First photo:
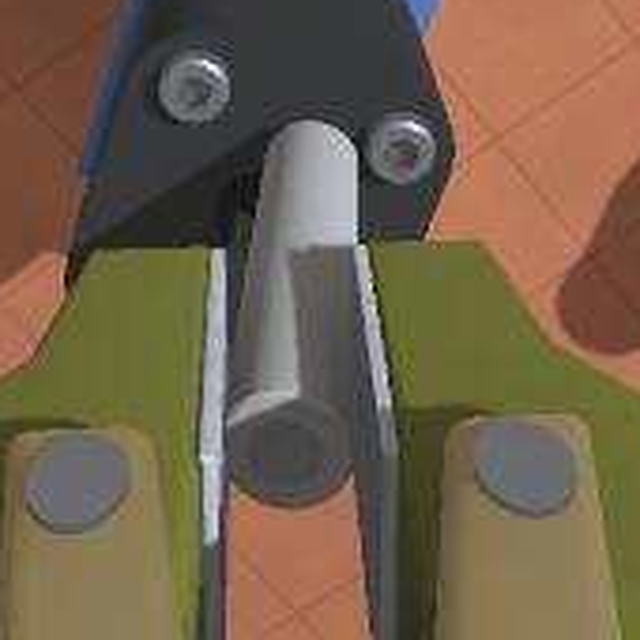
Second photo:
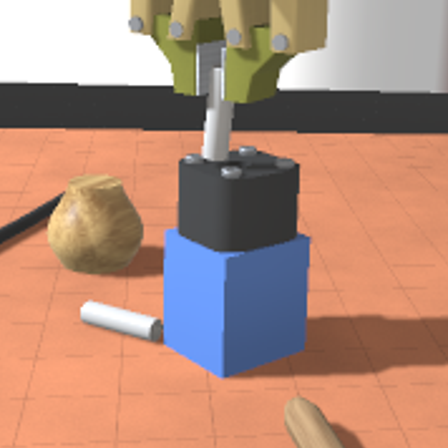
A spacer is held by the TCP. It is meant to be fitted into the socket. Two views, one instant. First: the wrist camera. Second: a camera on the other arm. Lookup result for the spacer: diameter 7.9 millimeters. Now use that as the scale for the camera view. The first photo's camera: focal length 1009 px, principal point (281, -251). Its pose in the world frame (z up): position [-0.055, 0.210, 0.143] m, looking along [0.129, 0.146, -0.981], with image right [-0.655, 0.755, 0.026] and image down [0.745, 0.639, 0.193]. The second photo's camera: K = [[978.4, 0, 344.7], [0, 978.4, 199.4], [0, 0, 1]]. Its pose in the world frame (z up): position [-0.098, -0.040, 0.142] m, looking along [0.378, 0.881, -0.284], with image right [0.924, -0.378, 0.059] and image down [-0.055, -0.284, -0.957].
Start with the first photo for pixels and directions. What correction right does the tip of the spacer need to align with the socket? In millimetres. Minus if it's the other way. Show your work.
Tip at (311, 164), socket at (257, 213)
Gap along the axis ≈ 2.8 mm
Pushed straight in, it lands at (310, 144)
Its miss has a component of 55.8 px right
Scale that way ≈ 11.33 px/mm
Offset = 55.8 / 11.33 = 4.9 mm
Answer: -4.9

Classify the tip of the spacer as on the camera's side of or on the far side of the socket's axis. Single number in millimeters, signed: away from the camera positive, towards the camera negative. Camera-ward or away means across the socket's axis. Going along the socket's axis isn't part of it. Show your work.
The first photo: tip at (311, 164), socket at (257, 213)
The second photo: tip at (215, 156), socket at (239, 163)
Let g be the gap along the axis, d the offset away from the first photo's camera, and s the offset to the right in the first photo
s ≈ 4.9 mm
In the first photo it looks -3.7 mm out along the axis: 0.59 g + 0.81 d - 0.03 s = -3.7
In the second photo it looks 2.0 mm out along the axis: 0.97 g + 0.22 d + 0.13 s = 2.0
Solving: g = 2.9 mm, d = -6.5 mm
Answer: -6.5

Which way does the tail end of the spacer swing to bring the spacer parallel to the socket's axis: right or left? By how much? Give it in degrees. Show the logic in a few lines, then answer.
Tip at (311, 164)
20 mm back along its center line: (295, 339)
If it were straight, that would be at (329, 346)
The difference has a component of 33.0 px left
At about 15.27 px/mm, that's 33.0 / 15.27 = 2.2 mm
Its tail end leans asin(2.2 / 20) = 6° that way, so its tip points right
Answer: right, 6°

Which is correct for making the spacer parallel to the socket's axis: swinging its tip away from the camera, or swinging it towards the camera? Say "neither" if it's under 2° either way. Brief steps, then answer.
Tip at (311, 164)
20 mm back along its center line: (295, 339)
If it were straight, that would be at (329, 346)
The difference has a component of 7.0 px towards the camera
At about 13.23 px/mm, that's 7.0 / 13.23 = 0.5 mm
Its tail end leans asin(0.5 / 20) = 1° that way, so its tip points away from the camera
Answer: neither
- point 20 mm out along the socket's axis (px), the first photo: (258, 399)
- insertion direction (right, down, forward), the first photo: [-0.03, -0.19, 0.98]
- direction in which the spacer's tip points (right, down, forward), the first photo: [0.08, -0.17, 0.98]
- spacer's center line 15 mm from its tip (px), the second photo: (219, 110)
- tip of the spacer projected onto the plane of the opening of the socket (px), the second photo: (214, 165)
